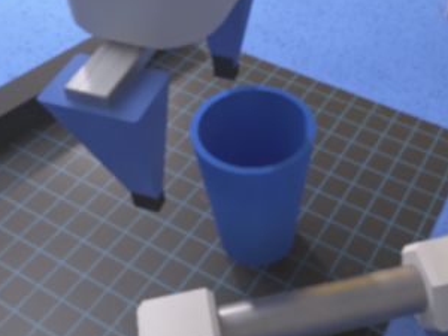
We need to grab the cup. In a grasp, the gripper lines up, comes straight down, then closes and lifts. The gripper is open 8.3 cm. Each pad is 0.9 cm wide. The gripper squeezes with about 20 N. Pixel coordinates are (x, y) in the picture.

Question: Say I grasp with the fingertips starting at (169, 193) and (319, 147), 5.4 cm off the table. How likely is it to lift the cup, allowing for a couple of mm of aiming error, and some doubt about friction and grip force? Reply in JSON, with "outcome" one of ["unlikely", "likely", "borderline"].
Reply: {"outcome": "likely"}
